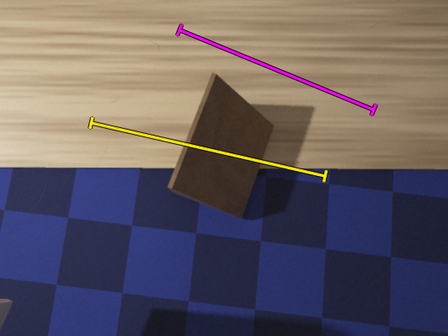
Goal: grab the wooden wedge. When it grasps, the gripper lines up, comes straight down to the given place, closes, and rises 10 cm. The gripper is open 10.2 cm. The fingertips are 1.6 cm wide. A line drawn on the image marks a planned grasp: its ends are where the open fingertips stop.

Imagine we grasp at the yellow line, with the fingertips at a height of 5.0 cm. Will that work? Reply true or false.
false
